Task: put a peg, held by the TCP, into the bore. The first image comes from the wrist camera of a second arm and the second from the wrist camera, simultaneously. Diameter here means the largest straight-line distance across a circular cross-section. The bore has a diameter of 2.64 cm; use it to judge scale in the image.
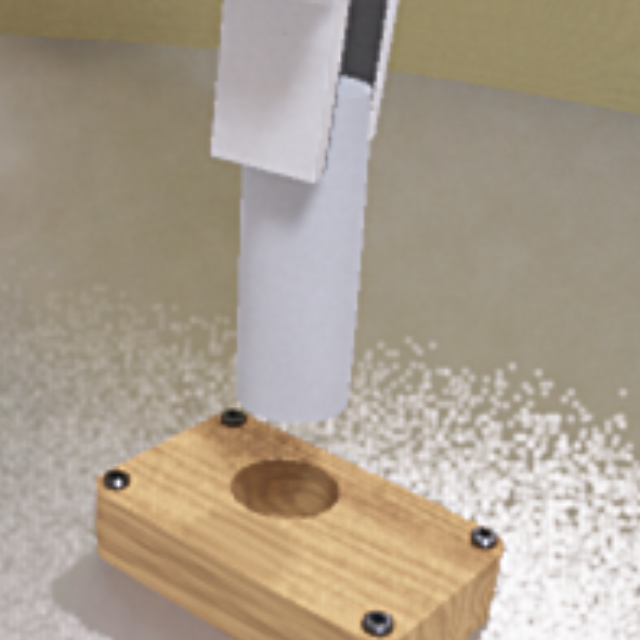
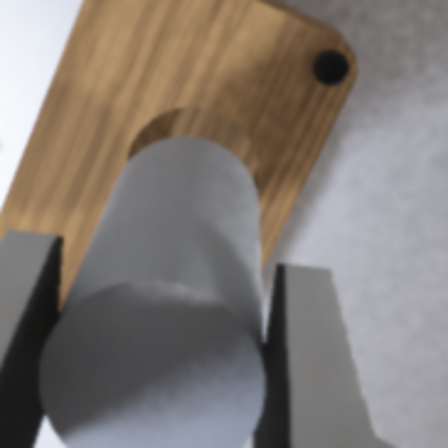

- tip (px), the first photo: (291, 395)
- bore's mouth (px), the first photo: (284, 488)
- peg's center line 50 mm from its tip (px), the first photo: (303, 182)
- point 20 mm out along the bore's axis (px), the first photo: (290, 414)
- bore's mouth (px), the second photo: (192, 172)
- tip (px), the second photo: (185, 208)
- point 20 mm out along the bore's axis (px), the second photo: (186, 201)
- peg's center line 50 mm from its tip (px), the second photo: (164, 316)
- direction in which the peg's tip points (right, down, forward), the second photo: [0.02, -0.33, 0.94]
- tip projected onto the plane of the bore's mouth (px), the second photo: (192, 172)
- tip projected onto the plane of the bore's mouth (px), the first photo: (284, 488)
